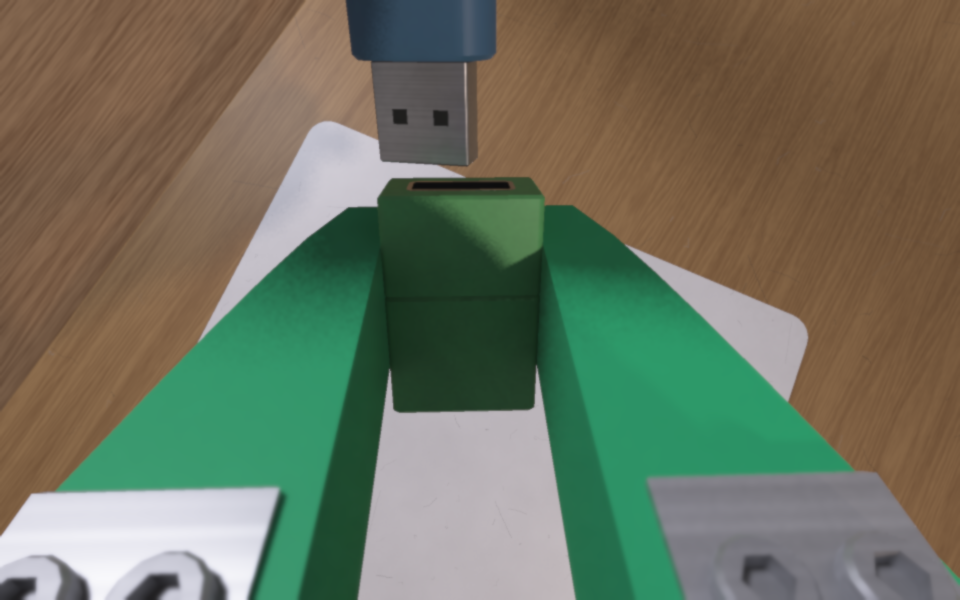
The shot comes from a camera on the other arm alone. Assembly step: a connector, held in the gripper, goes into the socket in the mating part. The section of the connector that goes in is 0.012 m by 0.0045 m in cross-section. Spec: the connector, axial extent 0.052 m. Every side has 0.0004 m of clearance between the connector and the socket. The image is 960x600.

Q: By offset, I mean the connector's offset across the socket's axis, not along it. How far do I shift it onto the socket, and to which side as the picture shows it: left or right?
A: 4 mm to the right

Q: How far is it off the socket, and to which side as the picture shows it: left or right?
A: 4 mm to the left

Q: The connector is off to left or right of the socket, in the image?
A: Left

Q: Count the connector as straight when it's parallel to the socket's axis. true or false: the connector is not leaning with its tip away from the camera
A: false

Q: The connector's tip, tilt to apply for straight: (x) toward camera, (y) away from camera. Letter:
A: x

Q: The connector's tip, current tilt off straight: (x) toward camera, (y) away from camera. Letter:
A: y
